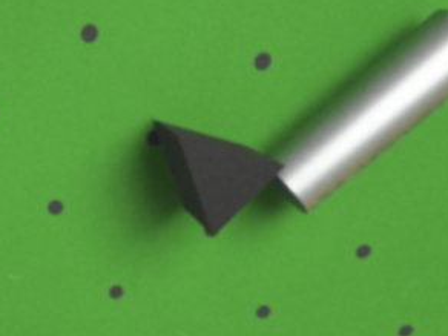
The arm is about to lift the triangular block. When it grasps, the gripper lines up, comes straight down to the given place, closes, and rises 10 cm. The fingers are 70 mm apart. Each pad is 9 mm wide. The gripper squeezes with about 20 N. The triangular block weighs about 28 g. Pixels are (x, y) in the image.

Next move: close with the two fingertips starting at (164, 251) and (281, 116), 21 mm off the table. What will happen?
It's held firmly, and lifts cleanly.
